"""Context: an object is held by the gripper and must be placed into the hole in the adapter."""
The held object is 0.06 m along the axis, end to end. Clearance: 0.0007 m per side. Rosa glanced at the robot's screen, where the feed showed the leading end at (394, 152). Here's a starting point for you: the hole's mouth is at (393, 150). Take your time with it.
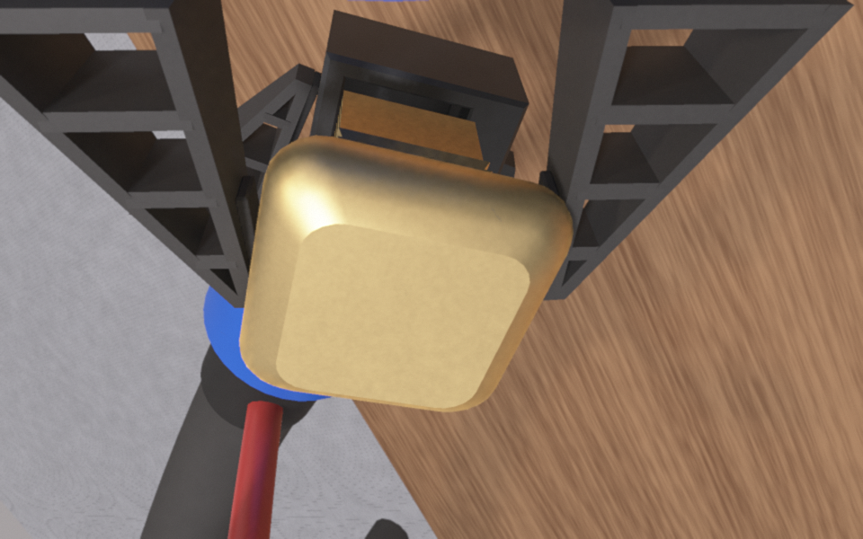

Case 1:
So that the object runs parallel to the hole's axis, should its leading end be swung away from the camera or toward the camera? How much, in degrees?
0°
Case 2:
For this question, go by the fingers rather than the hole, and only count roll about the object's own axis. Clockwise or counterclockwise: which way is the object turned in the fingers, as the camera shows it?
clockwise
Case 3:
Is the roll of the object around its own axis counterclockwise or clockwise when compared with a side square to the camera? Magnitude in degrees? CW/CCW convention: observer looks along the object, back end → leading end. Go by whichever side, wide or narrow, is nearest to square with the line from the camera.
Clockwise, 15°
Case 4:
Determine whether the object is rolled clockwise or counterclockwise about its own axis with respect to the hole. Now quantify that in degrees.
0°
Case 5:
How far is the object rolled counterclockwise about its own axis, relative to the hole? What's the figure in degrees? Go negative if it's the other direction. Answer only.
0
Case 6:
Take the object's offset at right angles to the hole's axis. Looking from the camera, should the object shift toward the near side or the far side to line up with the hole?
Far side
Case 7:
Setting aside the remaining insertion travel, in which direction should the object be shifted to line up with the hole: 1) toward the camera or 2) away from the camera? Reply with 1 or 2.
2
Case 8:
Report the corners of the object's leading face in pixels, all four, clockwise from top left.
(354, 93), (458, 118), (429, 204), (333, 184)
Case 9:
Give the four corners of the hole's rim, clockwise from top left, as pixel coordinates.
(345, 79), (470, 110), (434, 210), (322, 187)
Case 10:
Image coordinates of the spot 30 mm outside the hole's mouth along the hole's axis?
(394, 218)
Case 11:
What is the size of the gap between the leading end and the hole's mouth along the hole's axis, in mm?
10 mm
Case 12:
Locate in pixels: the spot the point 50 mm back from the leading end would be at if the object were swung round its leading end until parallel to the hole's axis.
(396, 292)
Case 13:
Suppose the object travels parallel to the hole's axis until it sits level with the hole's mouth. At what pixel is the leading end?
(393, 132)
